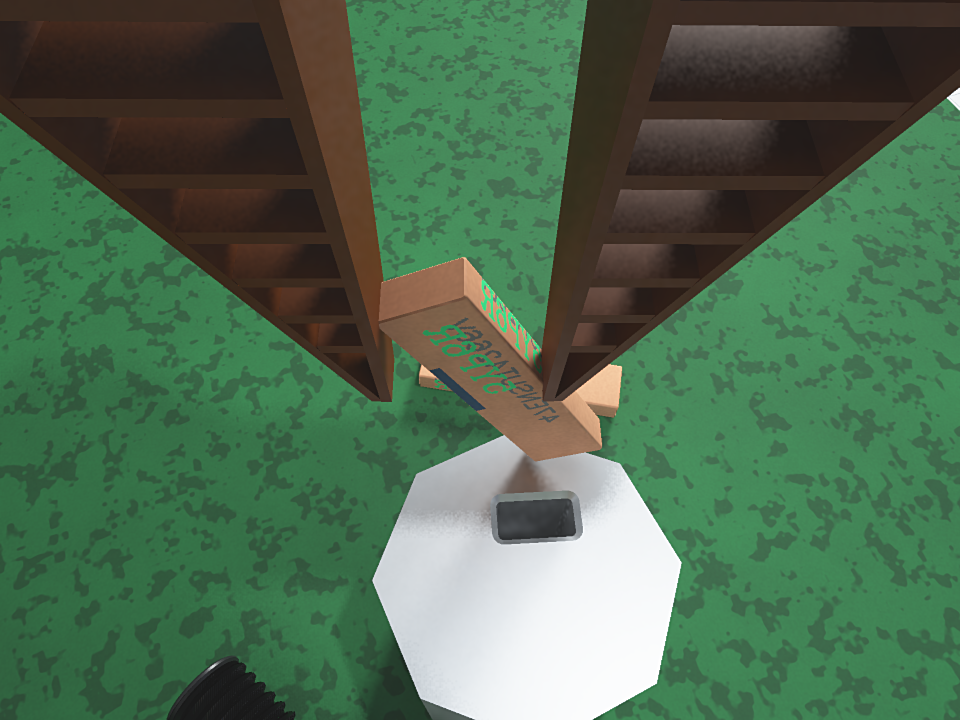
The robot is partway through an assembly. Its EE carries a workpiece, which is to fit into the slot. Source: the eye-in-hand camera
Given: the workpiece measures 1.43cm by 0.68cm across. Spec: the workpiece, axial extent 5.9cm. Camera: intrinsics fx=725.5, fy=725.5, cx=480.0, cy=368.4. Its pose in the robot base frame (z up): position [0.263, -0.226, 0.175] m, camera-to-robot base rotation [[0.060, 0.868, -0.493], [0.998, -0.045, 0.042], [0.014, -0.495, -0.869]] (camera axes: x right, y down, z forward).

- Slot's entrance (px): [536, 517]
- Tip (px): [566, 440]

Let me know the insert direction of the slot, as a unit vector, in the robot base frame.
[0.00, 0.00, -1.00]

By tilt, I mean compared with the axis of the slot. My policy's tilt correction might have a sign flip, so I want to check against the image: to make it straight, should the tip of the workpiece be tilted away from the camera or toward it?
The tip should be tilted toward the camera.

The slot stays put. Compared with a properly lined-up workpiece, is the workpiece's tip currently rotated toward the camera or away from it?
The tip is rotated 10° away from the camera.

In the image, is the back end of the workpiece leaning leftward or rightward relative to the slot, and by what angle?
Leftward, 25°

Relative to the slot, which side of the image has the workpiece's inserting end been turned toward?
Right
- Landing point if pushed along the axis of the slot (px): [563, 449]

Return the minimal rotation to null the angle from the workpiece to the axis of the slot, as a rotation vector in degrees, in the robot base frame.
[-27, 0, 0]

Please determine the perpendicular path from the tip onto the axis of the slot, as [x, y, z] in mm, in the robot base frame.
[13.9, -7.0, 0.0]
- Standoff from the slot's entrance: 4.7 mm

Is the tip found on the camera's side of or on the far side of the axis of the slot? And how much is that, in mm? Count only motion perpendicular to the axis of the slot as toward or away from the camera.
15.4 mm to the far side

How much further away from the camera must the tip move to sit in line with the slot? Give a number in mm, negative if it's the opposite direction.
-15.4

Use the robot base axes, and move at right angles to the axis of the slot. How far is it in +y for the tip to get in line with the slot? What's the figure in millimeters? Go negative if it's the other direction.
-7.0
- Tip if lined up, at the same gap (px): [538, 509]

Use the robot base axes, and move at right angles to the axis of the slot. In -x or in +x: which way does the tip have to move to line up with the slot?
+x
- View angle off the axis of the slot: 19°

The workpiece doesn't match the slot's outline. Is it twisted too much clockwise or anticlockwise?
clockwise
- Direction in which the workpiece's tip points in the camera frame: [0.43, 0.42, 0.80]
